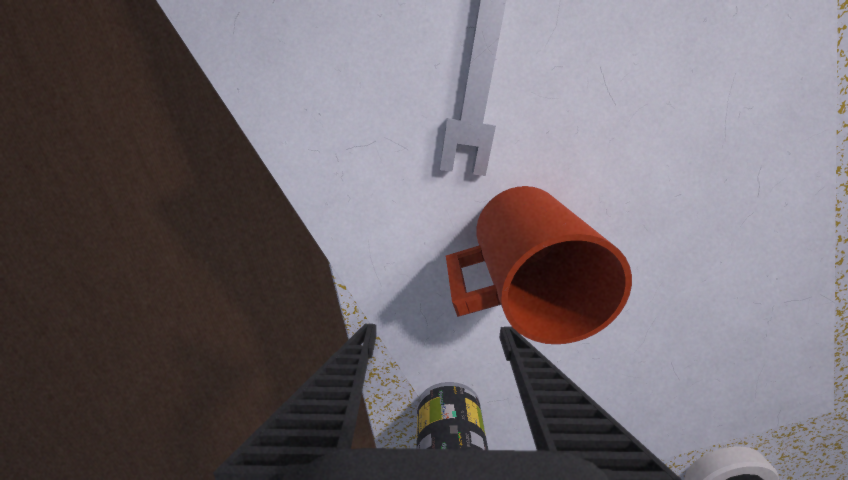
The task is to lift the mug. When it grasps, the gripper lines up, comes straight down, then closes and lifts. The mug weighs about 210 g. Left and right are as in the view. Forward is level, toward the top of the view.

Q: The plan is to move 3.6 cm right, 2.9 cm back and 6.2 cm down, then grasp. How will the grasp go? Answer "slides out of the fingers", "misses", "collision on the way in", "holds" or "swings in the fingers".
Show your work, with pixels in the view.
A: Open fingertips: (442, 306) and (529, 307)
Their height above the table: 6.0 cm
Way in: a finger hits the mug at (550, 340).
Answer: collision on the way in
